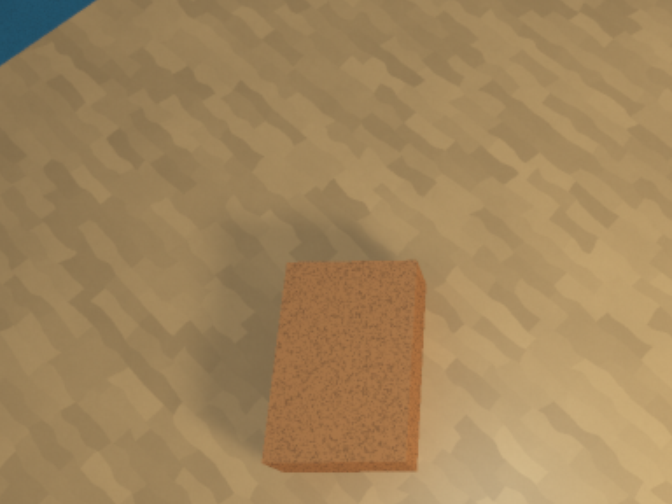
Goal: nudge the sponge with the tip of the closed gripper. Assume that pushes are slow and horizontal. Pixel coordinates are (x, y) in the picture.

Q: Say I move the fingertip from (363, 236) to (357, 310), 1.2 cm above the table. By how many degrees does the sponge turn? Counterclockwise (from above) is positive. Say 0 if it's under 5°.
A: 0
